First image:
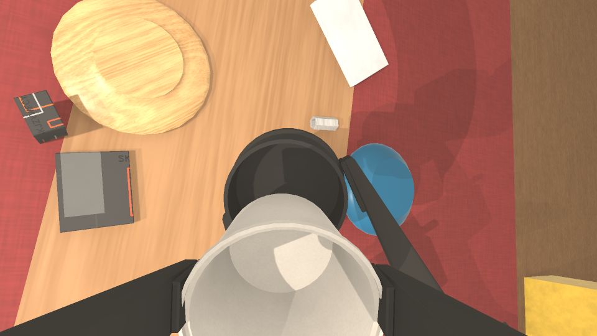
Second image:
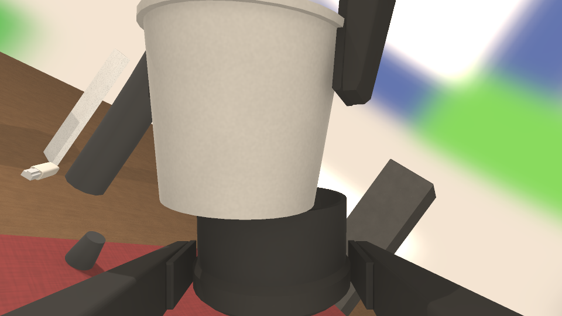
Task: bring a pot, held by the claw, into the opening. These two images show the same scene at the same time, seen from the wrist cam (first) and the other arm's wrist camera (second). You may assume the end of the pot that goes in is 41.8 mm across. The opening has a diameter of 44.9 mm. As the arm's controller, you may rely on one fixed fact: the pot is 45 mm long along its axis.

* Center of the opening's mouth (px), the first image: (285, 201)
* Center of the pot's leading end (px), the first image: (281, 245)
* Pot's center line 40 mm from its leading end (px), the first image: (283, 308)
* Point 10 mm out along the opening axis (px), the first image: (284, 209)
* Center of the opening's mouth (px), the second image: (272, 195)
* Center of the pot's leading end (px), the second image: (239, 197)
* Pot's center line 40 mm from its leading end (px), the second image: (246, 51)
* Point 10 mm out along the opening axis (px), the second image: (272, 165)
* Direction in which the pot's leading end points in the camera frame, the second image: [-0.06, 0.99, 0.10]
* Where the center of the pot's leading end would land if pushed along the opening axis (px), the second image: (239, 205)
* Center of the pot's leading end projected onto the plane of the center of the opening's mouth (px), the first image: (281, 242)

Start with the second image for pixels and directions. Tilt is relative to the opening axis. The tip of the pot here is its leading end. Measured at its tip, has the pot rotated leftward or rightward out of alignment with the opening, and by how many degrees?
Leftward, 3.3°

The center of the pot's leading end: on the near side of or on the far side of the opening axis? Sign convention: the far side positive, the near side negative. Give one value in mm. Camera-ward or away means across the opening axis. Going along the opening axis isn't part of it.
-14.1

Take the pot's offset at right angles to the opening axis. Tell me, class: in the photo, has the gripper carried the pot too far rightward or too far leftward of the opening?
It has carried it too far leftward.

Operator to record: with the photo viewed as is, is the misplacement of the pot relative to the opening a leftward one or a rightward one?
Leftward

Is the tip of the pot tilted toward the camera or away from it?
away

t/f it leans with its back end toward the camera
true

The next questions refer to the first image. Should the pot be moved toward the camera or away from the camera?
toward the camera

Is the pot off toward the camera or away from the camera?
away from the camera
